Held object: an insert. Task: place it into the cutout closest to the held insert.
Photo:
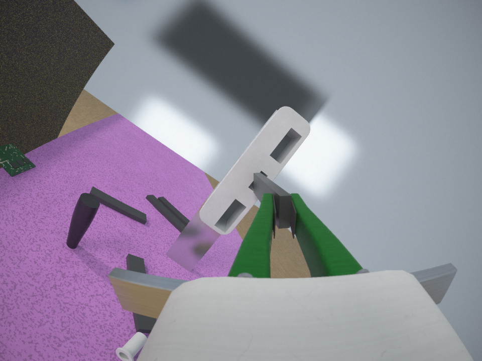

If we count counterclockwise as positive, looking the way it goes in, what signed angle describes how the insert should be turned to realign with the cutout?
-39°

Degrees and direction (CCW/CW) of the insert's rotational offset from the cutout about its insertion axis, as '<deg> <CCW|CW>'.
39 CCW

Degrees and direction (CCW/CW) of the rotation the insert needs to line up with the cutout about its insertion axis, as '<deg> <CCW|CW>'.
39 CW

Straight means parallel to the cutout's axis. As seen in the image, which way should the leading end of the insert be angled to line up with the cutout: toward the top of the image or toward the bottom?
bottom

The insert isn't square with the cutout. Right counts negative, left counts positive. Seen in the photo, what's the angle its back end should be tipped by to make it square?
5°

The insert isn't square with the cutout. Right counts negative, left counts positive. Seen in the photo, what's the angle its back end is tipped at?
-5°
